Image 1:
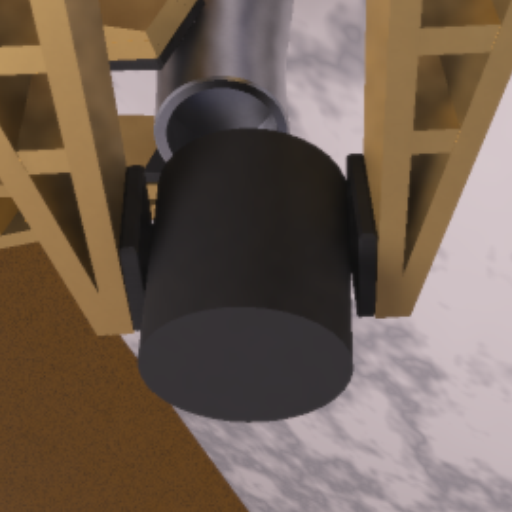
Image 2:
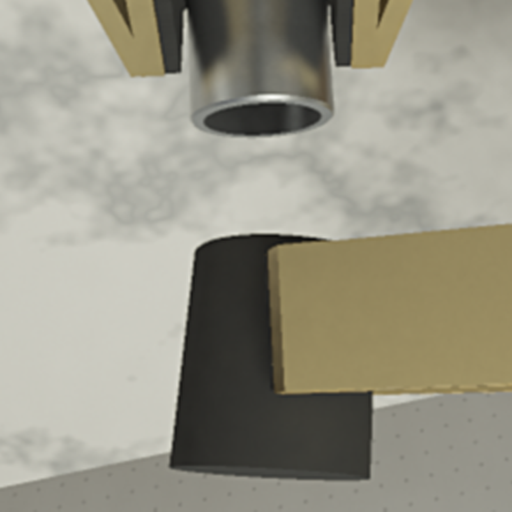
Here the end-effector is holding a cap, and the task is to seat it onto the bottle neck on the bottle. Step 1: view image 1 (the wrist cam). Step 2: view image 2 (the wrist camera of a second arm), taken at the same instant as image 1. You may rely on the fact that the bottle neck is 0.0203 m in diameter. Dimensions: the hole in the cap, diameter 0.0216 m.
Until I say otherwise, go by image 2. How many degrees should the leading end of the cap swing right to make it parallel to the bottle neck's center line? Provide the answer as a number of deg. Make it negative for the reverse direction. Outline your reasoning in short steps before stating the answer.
Leading end at (286, 258)
20 mm back along its center line: (274, 409)
If it were straight, that would be at (294, 410)
The difference has a component of 19.4 px left
At about 7.64 px/mm, that's 19.4 / 7.64 = 2.5 mm
Its back end leans asin(2.5 / 20) = 7° that way, so its leading end points right
Answer: -7

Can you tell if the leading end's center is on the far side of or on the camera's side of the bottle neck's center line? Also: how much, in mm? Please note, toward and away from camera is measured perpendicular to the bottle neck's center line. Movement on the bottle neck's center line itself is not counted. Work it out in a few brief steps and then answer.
Image 2: leading end at (286, 258), bottle neck at (262, 119)
Image 1: leading end at (253, 194), bottle neck at (222, 135)
Let g be the gap along the axis, d the offset away from image 2's camera, and s the offset to the right in image 2
s ≈ 2.3 mm
In image 2 it looks 19.4 mm out along the axis: 0.96 g + 0.28 d = 19.4
In image 1 it looks 4.1 mm across the axis (right is positive): 0.95 d - 0.33 s = 4.1
Solving: g = 18.7 mm, d = 5.1 mm
Answer: 5.1 mm to the far side

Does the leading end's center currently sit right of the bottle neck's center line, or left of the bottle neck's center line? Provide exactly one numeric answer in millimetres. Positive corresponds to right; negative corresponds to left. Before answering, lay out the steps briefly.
Leading end at (286, 258), bottle neck at (262, 119)
Gap along the axis ≈ 18.7 mm
Pushed straight on, it lands at (279, 128)
Its miss has a component of 16.3 px right
Scale that way ≈ 7.03 px/mm
Offset = 16.3 / 7.03 = 2.3 mm
Answer: +2.3

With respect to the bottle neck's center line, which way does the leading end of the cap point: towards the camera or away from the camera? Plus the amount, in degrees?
6° away
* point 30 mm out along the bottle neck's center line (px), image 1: (224, 273)
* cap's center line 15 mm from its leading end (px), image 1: (249, 283)
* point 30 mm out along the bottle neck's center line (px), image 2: (273, 341)
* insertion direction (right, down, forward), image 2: [-0.07, -0.94, 0.32]
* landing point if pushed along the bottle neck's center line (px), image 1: (249, 113)
